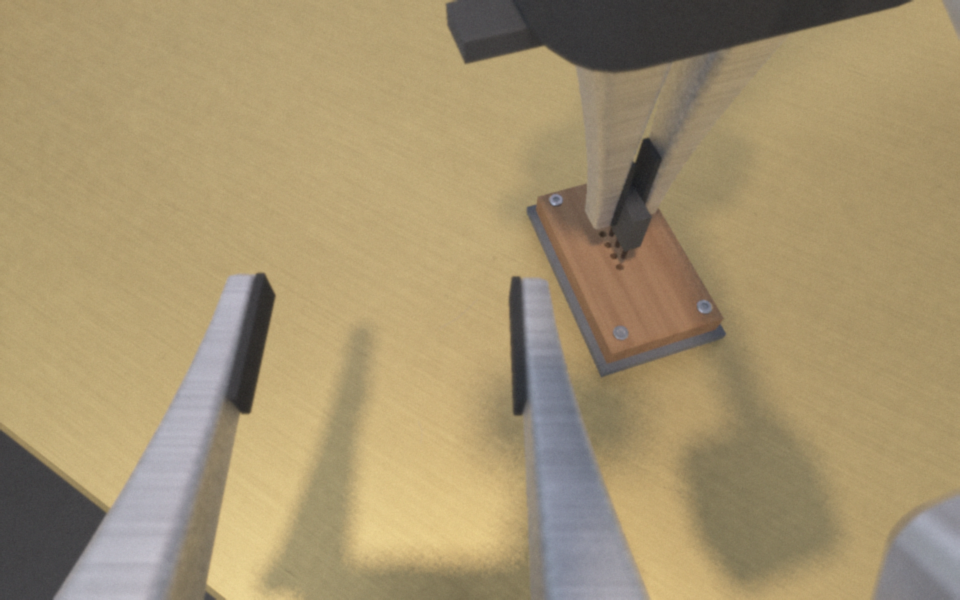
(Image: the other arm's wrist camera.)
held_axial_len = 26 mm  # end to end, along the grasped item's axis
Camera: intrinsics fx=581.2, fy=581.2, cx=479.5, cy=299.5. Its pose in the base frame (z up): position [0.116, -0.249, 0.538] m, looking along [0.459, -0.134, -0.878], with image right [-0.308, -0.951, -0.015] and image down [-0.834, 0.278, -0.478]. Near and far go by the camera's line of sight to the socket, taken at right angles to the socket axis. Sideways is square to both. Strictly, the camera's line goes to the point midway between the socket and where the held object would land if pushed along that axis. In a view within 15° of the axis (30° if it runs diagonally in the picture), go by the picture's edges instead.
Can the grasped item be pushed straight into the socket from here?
Yes. It's lined up and straight, so guide it straight in.

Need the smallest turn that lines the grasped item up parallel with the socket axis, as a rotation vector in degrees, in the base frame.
[0, 0, 0]
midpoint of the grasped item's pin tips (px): [614, 240]
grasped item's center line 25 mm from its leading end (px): [628, 196]
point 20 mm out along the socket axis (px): [622, 217]
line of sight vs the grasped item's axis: 36 deg
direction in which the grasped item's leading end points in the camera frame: [0.02, 0.48, 0.88]
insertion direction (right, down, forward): [0.02, 0.48, 0.88]
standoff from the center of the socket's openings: 6.3 mm
